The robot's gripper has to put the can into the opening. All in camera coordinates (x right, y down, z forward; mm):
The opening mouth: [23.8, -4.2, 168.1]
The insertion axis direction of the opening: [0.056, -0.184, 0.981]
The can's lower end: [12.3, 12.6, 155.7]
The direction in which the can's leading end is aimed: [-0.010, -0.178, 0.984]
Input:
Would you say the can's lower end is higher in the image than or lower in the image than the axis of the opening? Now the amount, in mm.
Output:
lower, 14.2 mm
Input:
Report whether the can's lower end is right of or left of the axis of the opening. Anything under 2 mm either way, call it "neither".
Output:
left
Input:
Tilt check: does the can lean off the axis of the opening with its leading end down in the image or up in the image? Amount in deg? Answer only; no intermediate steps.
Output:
down, 0.4°
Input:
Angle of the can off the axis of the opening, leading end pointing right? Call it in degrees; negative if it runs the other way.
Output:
-3.8
